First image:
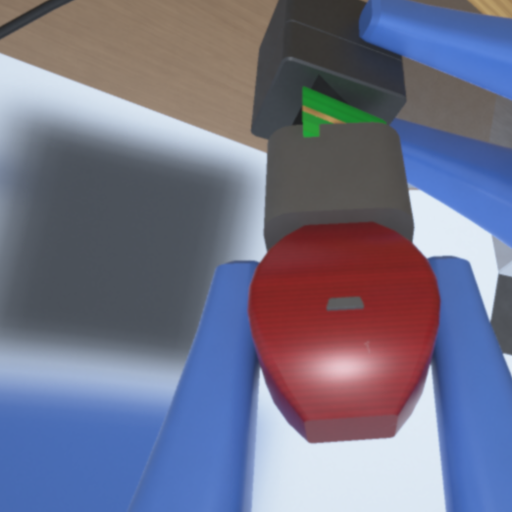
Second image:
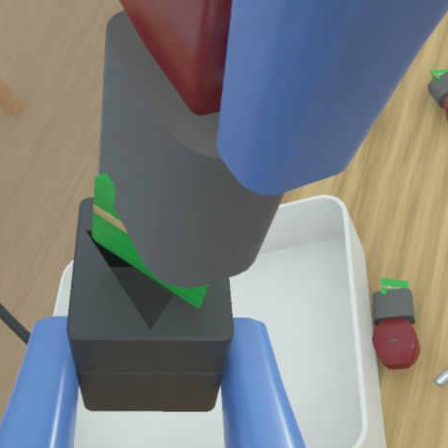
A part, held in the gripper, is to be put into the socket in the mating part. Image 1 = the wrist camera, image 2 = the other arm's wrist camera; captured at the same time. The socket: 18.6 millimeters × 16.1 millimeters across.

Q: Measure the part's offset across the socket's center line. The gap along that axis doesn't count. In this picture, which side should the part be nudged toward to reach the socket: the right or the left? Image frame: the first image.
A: It should be nudged toward the left.
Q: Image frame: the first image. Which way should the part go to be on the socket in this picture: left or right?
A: left
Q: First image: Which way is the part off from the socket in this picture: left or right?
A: right
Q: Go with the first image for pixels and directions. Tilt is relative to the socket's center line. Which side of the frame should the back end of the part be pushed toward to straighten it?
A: Left
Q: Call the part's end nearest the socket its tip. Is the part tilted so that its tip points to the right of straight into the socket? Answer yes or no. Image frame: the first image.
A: no
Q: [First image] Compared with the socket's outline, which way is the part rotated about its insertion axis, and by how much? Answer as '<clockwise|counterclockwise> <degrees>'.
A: counterclockwise 24.6
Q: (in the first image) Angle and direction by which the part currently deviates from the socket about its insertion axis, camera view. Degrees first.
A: 24.6° counterclockwise
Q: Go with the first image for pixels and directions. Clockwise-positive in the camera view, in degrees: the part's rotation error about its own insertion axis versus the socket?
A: -24.6°
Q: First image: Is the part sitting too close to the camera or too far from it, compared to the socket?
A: Too close
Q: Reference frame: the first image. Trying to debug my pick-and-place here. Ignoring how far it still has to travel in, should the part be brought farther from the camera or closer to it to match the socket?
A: Farther
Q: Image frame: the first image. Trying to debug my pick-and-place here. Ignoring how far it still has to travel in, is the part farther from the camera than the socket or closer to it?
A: Closer
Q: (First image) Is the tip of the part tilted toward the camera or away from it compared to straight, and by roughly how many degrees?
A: Away from the camera, 5.9°
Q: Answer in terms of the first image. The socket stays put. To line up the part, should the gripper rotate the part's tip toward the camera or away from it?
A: Rotate the tip 5.9° toward the camera.
